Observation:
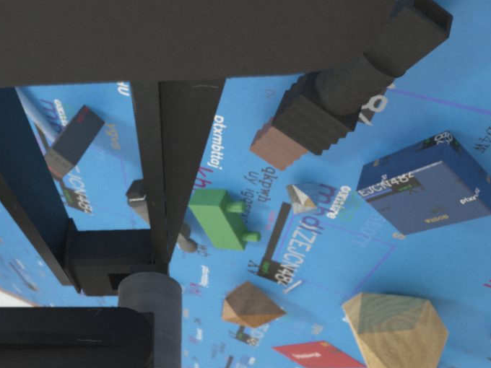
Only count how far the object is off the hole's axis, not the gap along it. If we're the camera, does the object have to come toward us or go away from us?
away from us
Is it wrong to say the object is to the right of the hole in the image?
No
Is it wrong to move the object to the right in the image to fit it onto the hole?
Yes
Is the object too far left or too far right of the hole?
right
